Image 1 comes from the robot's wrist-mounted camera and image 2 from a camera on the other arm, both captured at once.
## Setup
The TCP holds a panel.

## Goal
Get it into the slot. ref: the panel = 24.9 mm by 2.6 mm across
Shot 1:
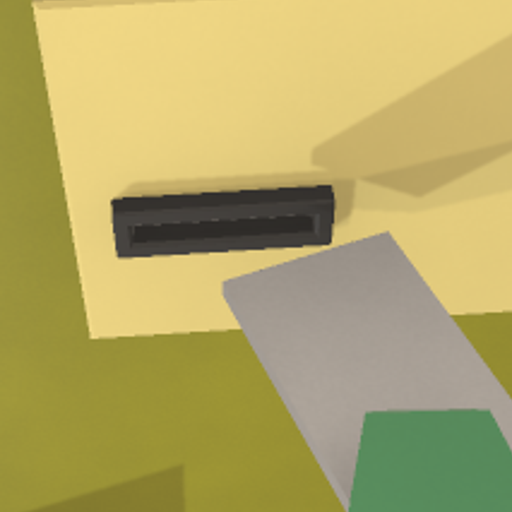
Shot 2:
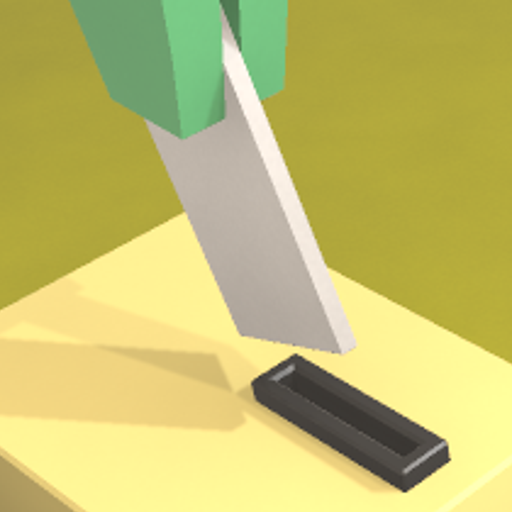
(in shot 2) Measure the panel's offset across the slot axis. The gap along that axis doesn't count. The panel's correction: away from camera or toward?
Toward the camera.
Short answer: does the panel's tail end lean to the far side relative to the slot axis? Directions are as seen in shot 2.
yes
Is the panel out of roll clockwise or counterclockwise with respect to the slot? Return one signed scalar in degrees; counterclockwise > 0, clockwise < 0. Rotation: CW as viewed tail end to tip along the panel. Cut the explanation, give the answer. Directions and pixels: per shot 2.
0
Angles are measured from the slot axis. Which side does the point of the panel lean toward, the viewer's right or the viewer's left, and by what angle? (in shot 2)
The viewer's right, 9°
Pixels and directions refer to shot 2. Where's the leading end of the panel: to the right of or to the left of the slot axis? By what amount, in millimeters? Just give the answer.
4.4 mm left
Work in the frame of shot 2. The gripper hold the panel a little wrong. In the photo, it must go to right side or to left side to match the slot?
Right side
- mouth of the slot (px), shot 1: (224, 231)
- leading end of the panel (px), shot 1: (305, 261)
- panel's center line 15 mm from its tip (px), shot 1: (353, 336)
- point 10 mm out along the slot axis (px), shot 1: (229, 282)
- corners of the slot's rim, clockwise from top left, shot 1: (131, 228), (316, 217), (314, 234), (133, 245)
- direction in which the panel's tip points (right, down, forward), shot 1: [-0.38, -0.76, 0.53]
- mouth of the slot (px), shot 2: (345, 409)
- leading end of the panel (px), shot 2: (296, 341)
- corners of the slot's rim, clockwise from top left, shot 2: (275, 378), (293, 367), (420, 442), (402, 454)
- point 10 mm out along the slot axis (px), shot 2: (333, 348)
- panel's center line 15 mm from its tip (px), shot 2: (253, 239)
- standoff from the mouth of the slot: 5.1 mm
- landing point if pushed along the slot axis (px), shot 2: (303, 371)
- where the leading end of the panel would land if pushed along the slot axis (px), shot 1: (301, 236)
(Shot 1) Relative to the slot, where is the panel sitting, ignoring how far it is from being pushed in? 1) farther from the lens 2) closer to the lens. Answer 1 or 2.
1
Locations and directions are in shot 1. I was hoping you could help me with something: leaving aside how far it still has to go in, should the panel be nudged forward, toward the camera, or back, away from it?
forward
